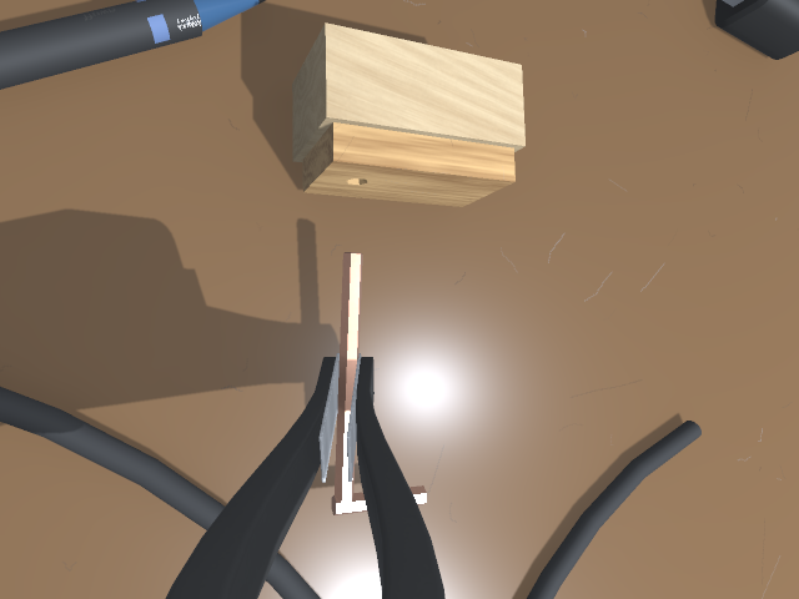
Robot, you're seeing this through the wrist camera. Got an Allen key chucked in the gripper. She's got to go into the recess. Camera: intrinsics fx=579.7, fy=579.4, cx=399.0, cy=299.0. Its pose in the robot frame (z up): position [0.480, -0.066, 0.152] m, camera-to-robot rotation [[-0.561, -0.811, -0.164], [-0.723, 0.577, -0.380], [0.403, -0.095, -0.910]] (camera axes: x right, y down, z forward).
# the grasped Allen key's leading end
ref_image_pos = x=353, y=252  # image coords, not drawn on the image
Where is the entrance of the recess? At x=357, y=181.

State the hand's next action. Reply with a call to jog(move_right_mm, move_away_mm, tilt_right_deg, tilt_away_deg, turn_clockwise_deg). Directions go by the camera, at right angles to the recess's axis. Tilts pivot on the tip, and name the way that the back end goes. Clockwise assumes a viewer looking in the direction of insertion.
jog(1.4, 1.6, 3, -7, 1)

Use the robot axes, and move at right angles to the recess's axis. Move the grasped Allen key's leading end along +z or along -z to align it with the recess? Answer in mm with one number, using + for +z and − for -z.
-1.1

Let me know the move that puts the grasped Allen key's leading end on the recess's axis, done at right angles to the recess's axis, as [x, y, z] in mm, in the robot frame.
[-1.1, -1.5, -1.1]

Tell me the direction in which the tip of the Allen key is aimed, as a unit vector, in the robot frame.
[0.79, -0.60, 0.13]

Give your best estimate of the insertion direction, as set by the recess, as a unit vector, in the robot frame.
[0.81, -0.59, 0.00]

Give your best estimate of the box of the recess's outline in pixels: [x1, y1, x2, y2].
[346, 178, 367, 184]

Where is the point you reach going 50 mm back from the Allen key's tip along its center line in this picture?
x=345, y=452

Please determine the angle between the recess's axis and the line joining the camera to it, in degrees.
73 deg

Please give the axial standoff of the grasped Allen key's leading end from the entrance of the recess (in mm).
18.5 mm

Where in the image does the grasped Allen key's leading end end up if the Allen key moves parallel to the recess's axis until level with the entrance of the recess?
x=351, y=179

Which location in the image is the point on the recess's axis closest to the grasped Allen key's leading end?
x=358, y=253

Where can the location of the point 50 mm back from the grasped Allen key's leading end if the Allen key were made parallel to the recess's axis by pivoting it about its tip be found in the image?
x=356, y=458
